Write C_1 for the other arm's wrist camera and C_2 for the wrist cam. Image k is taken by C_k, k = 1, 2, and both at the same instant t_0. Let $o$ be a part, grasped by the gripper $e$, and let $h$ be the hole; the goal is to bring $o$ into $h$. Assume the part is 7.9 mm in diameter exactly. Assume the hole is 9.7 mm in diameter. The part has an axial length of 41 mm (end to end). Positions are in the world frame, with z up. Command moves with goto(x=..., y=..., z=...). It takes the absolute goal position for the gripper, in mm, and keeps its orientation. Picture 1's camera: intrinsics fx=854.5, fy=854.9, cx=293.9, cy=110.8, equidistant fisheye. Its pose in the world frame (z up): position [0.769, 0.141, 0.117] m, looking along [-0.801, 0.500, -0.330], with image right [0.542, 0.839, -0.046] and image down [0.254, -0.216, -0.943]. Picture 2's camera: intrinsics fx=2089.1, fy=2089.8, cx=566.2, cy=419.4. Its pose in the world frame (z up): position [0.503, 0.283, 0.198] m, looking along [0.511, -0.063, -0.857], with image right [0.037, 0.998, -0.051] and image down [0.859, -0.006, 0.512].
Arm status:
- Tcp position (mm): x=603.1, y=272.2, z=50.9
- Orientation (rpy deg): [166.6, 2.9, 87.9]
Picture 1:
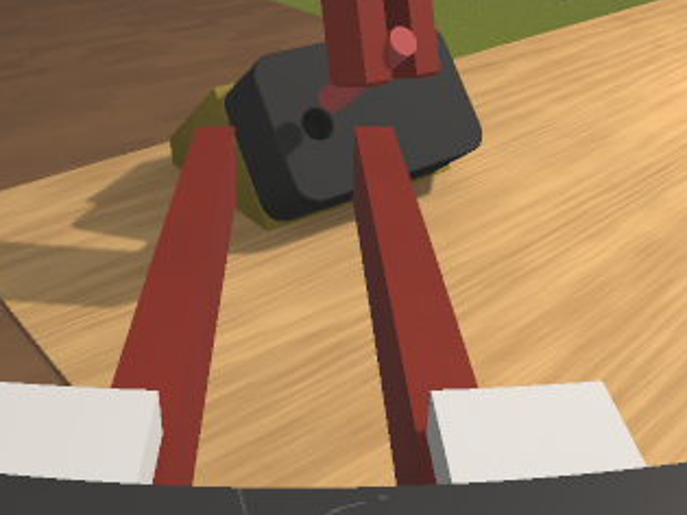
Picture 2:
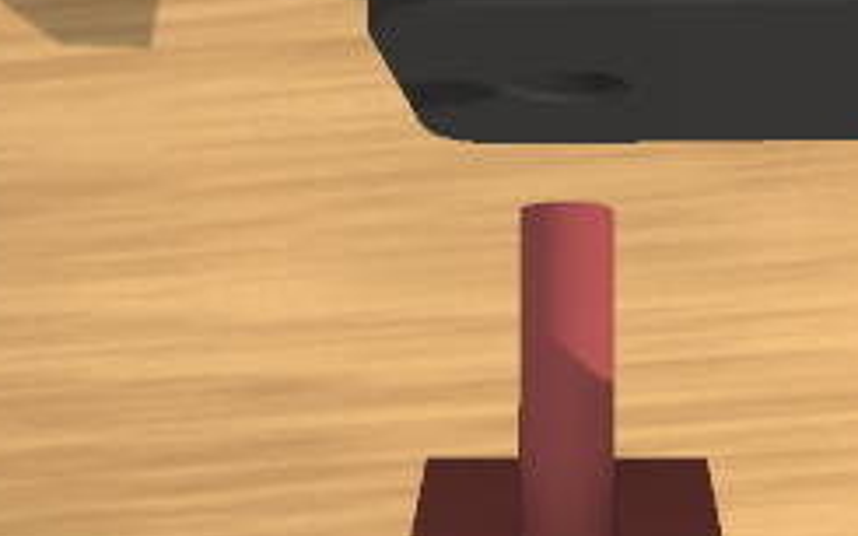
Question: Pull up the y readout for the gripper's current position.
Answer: 272.2 mm

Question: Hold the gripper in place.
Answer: goto(x=603.1, y=272.2, z=50.9)
